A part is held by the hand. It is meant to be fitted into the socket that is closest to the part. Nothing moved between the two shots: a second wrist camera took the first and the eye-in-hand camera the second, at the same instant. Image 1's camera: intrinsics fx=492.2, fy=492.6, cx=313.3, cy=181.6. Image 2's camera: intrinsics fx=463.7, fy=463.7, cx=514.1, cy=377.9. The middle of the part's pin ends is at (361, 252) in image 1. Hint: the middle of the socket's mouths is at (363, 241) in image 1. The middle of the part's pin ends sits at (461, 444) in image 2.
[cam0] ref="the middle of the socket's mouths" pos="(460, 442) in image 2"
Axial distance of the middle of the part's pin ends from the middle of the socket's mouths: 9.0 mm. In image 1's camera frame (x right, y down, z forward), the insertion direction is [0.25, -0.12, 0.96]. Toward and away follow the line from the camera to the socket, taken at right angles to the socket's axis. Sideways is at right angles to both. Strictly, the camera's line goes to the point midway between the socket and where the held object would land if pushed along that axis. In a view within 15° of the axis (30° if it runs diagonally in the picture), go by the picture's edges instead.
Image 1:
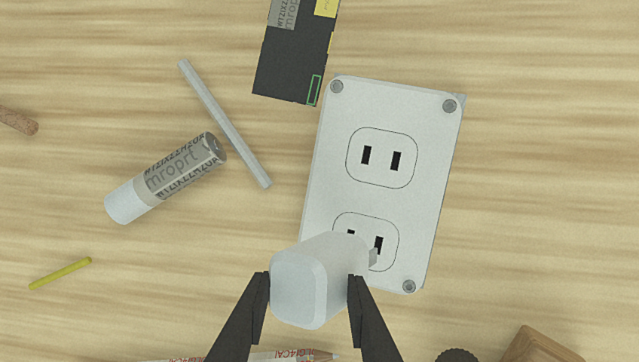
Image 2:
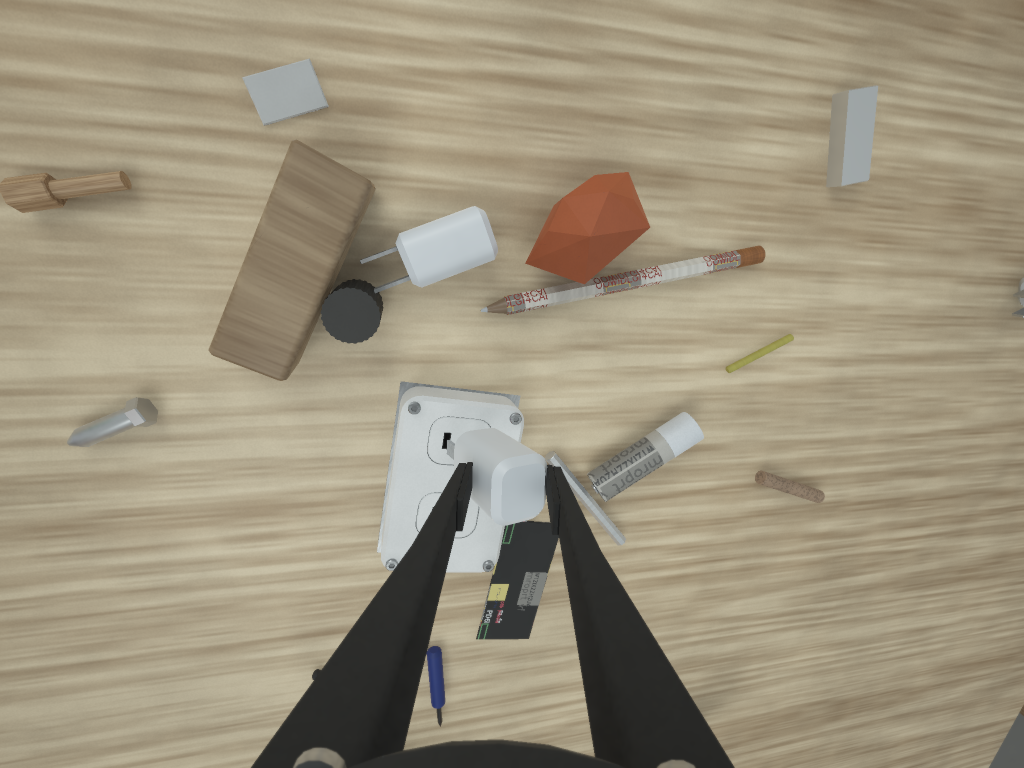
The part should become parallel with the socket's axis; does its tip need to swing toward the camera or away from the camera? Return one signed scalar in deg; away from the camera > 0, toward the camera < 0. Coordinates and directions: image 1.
+8

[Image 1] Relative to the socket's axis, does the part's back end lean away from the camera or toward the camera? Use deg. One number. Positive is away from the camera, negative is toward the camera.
+8

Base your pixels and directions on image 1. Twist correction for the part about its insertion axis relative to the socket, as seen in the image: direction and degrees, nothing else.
clockwise 8°

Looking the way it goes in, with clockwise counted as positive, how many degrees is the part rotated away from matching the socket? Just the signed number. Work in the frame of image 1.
-8

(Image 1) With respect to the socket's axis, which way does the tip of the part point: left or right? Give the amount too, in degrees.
right, 13 deg

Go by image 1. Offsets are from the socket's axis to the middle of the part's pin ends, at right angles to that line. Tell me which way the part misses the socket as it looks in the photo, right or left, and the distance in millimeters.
Right, 1.6 millimeters

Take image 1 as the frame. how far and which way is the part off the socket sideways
1.6 mm right

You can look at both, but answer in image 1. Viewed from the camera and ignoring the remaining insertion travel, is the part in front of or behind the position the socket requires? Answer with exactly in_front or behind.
behind

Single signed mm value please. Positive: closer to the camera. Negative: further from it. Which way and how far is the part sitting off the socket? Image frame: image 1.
-1.6
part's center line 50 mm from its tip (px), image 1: (299, 288)
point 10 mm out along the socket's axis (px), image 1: (360, 247)
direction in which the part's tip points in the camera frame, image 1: [0.50, -0.12, 0.86]
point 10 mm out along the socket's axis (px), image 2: (463, 449)
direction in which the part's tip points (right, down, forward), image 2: [-0.49, -0.18, 0.85]
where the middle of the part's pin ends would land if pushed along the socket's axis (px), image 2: (458, 437)
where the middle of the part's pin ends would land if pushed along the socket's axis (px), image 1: (365, 246)
